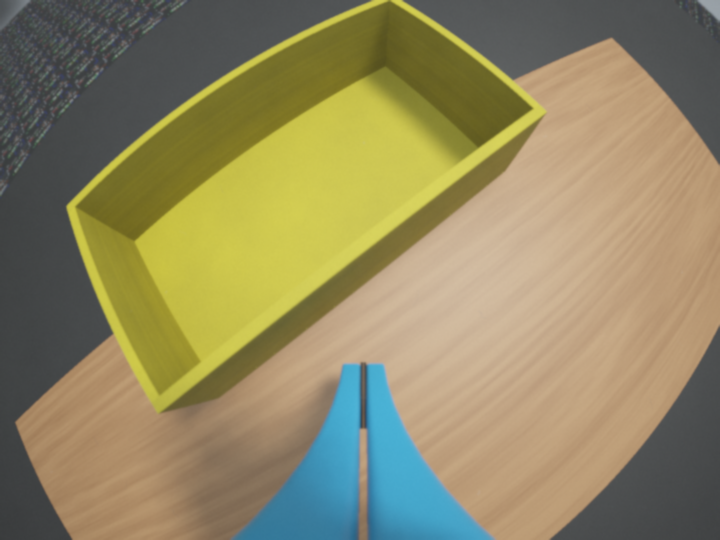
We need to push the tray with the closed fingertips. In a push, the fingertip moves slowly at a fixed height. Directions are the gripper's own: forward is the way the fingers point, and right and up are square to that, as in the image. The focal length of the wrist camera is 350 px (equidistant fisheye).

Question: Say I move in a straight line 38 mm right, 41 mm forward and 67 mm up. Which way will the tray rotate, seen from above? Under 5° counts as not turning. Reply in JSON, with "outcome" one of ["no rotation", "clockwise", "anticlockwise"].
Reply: {"outcome": "anticlockwise"}
